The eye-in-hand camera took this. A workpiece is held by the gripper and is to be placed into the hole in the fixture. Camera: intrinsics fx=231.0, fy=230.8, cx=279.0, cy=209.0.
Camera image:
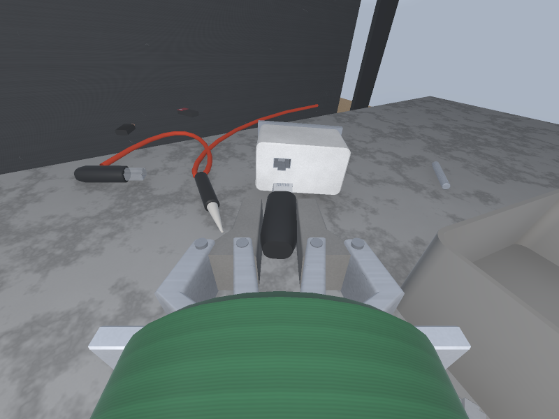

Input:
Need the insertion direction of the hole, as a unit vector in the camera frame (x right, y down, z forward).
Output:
[0.00, -0.61, 0.79]
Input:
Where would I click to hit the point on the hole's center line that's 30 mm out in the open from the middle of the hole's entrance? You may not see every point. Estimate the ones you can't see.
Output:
x=282, y=184
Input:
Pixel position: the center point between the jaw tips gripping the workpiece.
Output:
x=279, y=216
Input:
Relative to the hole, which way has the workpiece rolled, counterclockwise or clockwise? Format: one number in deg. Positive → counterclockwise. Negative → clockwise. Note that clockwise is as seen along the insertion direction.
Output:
4
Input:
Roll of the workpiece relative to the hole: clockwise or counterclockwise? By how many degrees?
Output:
counterclockwise, 4°
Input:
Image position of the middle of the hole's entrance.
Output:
x=282, y=163
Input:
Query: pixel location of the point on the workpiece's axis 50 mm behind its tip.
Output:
x=277, y=243
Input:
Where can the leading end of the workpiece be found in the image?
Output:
x=283, y=187
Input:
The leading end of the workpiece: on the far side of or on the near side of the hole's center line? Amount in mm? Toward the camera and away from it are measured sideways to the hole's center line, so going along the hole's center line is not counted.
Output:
near side, 2.8 mm
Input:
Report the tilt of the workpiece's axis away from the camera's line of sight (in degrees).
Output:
29°
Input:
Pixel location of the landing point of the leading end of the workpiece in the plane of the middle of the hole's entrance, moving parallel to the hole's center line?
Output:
x=282, y=159
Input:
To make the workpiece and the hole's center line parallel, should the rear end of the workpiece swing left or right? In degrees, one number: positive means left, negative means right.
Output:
-3
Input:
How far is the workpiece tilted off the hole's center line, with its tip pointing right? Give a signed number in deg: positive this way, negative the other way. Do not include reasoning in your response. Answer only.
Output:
3
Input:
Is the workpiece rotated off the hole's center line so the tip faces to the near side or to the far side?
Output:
far side
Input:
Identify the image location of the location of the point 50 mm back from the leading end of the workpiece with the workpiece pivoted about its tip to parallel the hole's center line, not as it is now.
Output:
x=284, y=248
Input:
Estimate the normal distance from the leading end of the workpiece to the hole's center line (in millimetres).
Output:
2.8 mm
